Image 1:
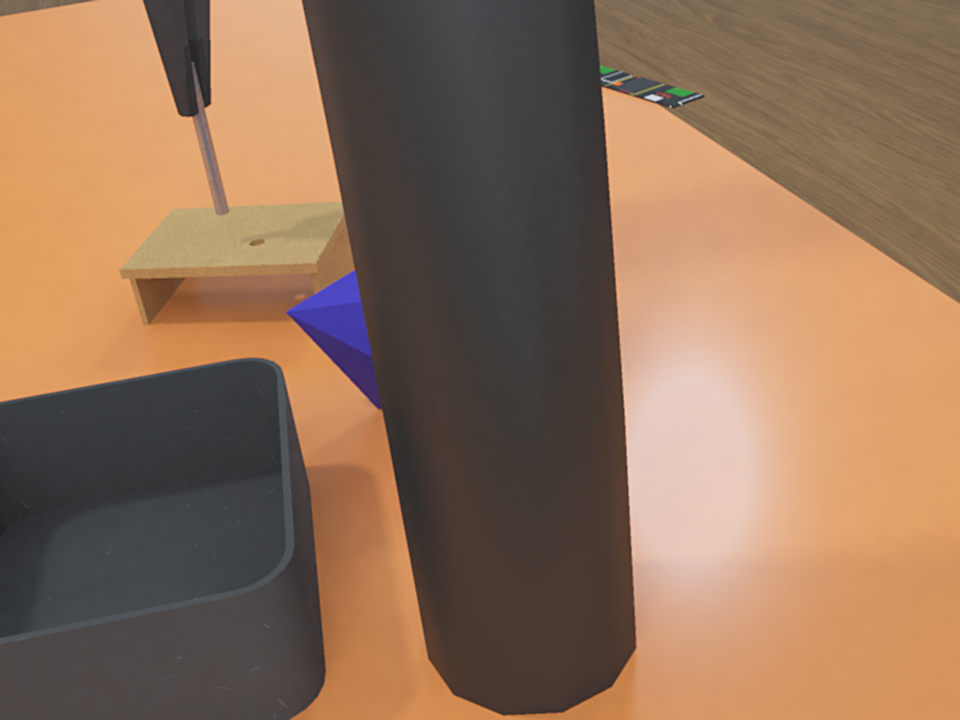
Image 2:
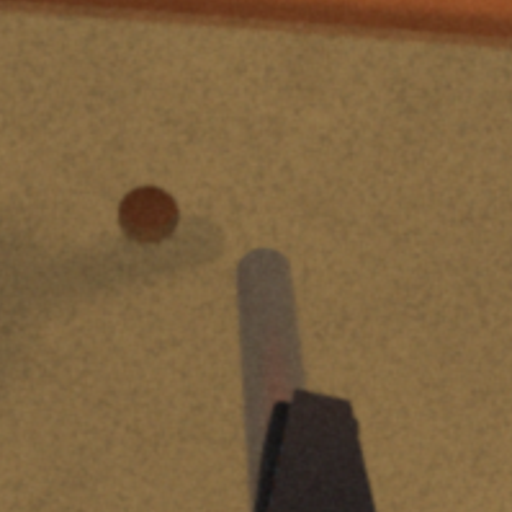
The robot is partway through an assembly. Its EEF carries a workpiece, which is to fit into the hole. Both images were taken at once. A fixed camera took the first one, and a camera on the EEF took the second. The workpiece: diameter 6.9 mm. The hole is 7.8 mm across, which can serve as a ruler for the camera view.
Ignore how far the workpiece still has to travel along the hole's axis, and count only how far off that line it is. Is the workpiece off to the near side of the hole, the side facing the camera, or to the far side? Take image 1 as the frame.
far
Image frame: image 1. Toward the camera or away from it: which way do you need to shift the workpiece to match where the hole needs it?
Toward
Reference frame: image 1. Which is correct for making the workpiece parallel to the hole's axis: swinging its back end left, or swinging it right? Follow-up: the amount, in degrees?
0 degrees
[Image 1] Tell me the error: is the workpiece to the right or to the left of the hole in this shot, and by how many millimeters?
To the left, 13.1 millimeters
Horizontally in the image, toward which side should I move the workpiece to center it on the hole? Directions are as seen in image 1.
The right.
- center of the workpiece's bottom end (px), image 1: (222, 212)
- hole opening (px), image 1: (256, 242)
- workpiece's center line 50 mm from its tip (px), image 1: (199, 116)
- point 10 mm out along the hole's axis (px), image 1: (252, 224)
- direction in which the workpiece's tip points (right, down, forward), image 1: [0.10, 0.85, 0.52]
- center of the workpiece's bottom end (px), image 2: (263, 273)
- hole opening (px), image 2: (148, 215)
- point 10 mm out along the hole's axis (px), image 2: (146, 244)
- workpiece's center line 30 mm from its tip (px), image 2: (273, 382)
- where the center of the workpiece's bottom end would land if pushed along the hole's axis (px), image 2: (259, 223)
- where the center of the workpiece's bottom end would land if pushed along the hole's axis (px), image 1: (230, 243)
